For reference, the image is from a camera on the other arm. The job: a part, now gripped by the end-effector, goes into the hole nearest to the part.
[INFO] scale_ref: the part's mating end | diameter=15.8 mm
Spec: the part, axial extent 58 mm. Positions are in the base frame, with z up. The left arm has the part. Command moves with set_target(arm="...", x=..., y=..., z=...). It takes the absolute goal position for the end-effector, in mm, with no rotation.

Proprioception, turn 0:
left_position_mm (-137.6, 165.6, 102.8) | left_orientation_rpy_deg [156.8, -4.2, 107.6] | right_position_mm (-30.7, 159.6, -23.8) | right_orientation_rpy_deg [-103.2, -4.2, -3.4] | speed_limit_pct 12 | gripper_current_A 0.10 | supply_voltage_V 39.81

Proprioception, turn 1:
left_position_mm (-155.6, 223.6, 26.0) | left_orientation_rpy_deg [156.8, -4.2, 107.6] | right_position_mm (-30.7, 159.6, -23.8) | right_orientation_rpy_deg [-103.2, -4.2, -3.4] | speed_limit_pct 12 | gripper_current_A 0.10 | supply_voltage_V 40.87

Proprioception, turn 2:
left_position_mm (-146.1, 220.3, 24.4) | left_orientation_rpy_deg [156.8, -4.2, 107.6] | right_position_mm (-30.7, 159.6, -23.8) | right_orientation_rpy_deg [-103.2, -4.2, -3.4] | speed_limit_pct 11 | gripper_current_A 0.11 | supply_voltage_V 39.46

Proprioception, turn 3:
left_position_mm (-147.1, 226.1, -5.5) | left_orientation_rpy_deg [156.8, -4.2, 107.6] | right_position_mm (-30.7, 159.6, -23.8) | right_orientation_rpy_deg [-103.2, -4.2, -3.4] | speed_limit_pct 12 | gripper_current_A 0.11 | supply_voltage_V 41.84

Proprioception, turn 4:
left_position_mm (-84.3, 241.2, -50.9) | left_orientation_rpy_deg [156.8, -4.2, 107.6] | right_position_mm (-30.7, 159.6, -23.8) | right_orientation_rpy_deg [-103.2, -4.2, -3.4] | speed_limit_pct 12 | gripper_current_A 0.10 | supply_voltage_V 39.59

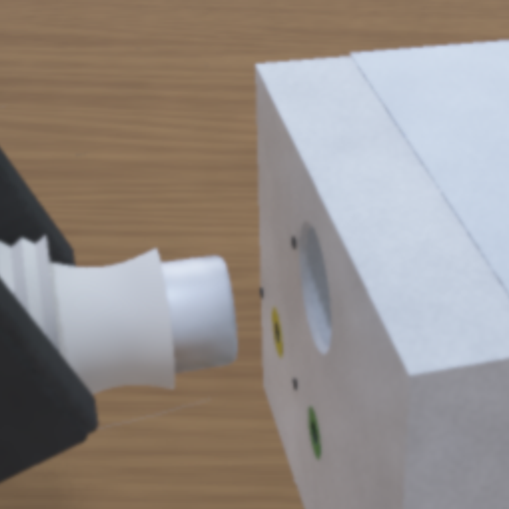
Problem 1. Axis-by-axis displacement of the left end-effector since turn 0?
(53.3, 75.6, -153.7)

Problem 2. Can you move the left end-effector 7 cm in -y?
set_target(arm="left", x=-84.3, y=171.2, z=-50.9)
